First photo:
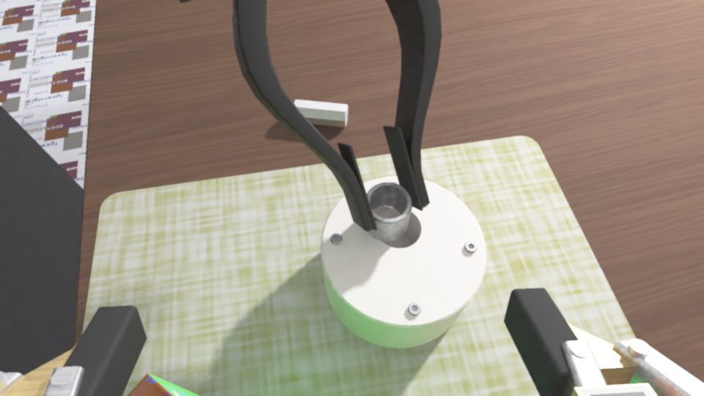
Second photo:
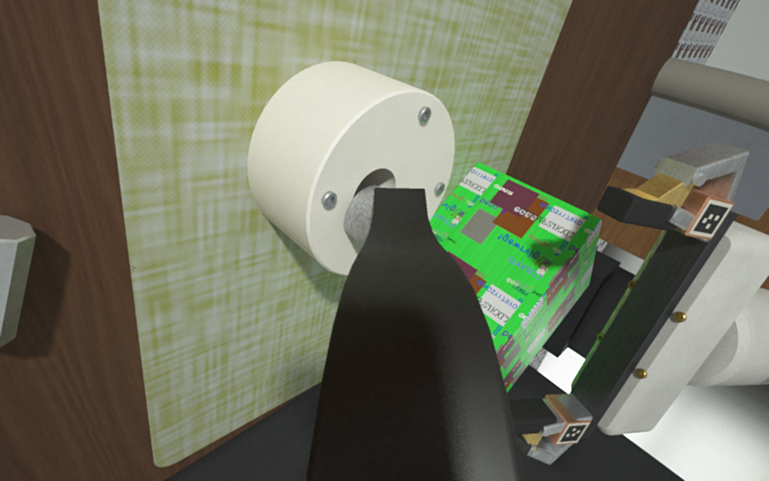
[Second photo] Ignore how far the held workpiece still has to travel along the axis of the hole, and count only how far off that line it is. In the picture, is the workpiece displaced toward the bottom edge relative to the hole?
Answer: Yes

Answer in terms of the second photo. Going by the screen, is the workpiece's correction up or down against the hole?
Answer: The correction is up on the screen.

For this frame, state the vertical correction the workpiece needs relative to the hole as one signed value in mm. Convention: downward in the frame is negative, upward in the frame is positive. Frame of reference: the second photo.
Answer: +7 mm
